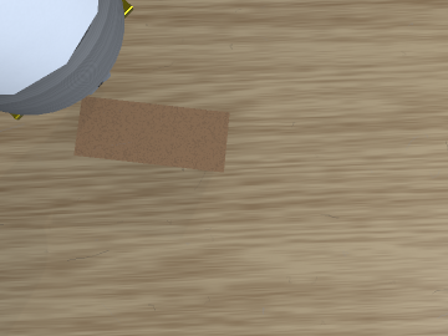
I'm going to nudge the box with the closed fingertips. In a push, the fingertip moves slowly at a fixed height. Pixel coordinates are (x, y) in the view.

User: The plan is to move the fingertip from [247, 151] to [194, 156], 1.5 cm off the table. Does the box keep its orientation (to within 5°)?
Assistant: No
